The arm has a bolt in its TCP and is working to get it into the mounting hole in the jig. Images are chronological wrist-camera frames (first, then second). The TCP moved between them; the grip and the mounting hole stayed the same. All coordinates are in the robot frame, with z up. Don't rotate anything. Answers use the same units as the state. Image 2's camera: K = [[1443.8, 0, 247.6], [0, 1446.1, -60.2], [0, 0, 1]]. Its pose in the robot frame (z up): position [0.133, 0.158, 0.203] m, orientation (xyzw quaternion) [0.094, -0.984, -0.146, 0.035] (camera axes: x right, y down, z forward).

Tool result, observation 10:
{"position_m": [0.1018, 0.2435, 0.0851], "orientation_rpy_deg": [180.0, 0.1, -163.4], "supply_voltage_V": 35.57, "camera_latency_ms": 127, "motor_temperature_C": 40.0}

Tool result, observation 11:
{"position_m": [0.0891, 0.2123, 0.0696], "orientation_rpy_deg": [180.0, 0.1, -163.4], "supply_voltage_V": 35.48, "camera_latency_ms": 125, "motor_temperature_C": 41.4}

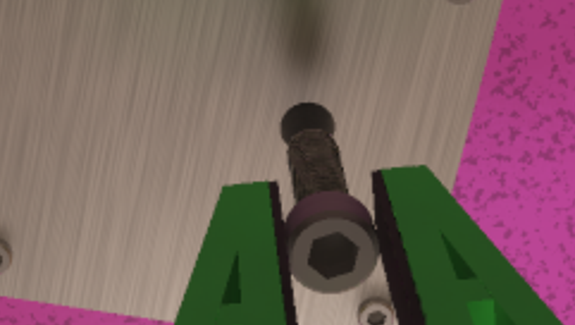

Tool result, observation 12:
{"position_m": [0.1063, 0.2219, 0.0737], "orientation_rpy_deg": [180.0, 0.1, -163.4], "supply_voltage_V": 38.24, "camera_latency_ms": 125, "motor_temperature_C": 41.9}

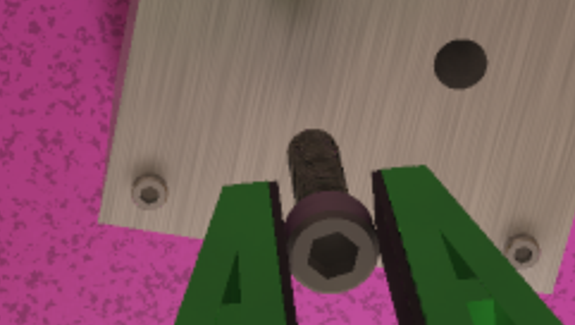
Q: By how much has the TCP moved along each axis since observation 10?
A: [0.0045, -0.0216, -0.0114]

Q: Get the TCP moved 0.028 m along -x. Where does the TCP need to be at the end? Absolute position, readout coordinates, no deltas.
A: [0.0783, 0.2219, 0.0737]
